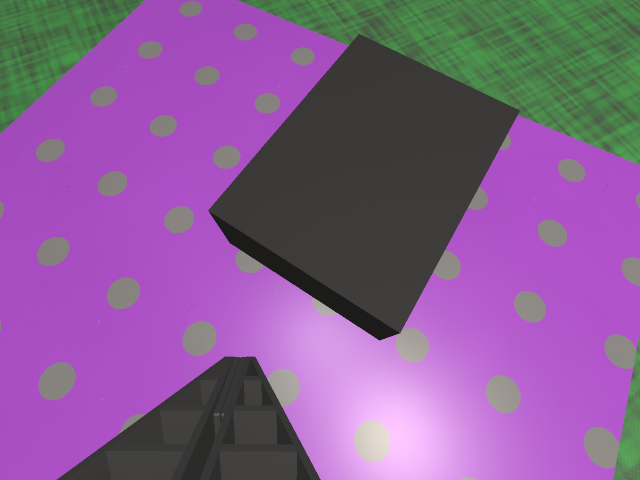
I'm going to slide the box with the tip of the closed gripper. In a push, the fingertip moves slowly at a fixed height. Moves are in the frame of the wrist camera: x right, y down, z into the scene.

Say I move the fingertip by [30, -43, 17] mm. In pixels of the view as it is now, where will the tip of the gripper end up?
[316, 261]

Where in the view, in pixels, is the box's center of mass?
[368, 179]

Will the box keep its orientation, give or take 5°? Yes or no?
Yes
